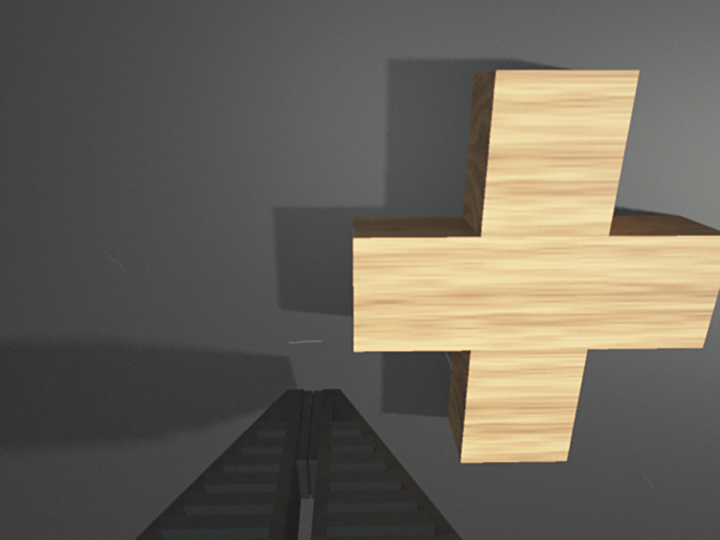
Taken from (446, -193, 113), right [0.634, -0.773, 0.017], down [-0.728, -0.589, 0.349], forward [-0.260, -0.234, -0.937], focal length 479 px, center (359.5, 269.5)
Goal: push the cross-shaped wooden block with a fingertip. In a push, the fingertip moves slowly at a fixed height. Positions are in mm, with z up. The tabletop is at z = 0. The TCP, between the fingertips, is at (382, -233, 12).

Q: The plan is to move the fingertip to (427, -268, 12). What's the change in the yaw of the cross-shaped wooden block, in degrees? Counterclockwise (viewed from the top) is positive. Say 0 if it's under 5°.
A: 28
